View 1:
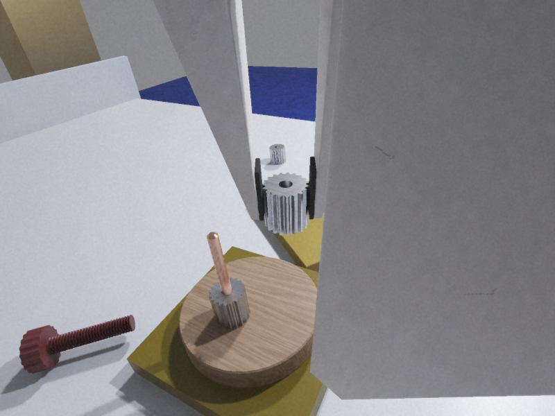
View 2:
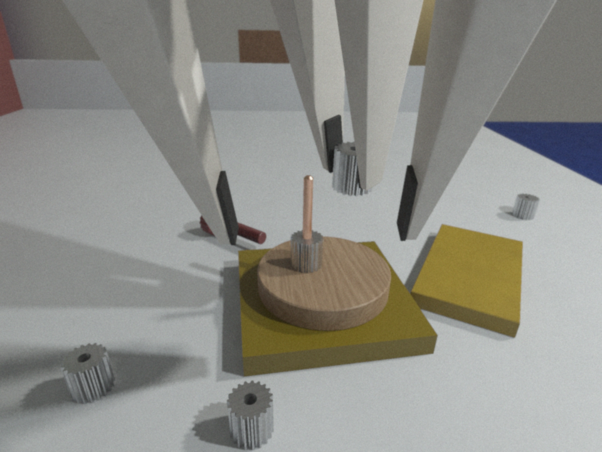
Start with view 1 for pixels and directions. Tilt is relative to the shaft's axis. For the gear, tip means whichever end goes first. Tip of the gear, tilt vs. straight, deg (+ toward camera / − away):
-2.7°
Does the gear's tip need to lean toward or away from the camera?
It needs to lean toward the camera.
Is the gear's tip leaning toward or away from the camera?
It's leaning away from the camera.
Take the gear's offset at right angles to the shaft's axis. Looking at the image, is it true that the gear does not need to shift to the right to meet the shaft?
Yes
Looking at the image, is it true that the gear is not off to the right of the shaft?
No
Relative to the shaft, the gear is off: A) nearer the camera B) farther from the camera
A
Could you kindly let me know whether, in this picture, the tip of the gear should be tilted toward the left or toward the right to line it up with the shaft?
The tip should be tilted toward the right.
